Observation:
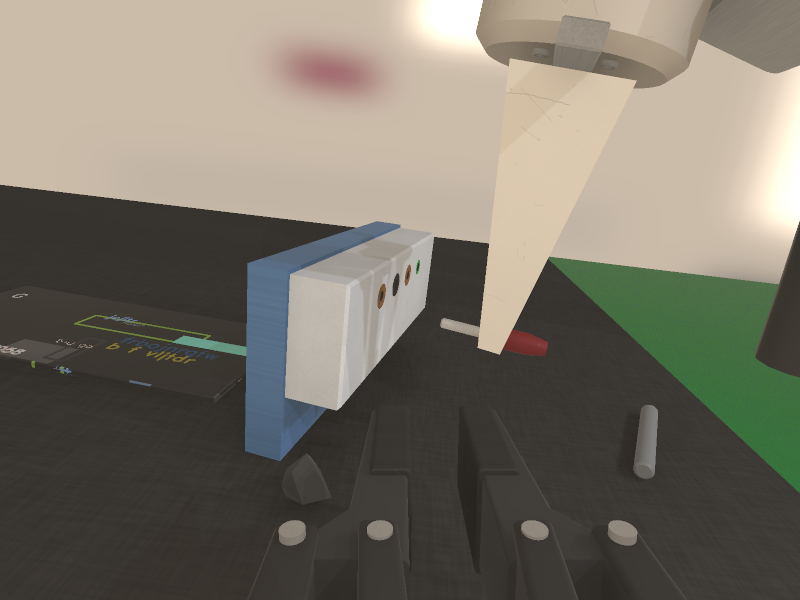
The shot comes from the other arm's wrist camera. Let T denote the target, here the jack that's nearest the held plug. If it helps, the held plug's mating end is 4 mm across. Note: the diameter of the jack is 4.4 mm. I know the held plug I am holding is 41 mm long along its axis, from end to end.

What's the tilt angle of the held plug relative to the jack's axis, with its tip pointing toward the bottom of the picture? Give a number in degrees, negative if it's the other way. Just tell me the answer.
-3
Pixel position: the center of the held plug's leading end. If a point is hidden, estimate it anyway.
[441, 322]
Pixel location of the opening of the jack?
[381, 296]
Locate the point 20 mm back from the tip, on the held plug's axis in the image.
[491, 335]
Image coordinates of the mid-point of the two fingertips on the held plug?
[490, 343]
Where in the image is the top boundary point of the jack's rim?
[382, 290]
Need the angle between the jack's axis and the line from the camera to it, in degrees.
74
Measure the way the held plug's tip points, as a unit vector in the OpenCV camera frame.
[-0.95, -0.24, 0.22]
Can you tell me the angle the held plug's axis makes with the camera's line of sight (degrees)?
83
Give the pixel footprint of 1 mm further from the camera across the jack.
0.7
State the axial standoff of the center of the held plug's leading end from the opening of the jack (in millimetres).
25.4
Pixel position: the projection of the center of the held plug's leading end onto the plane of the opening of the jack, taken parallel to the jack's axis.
[380, 310]
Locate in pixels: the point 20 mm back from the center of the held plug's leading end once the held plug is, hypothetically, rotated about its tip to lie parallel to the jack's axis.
[491, 332]
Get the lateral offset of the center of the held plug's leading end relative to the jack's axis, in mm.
6.2
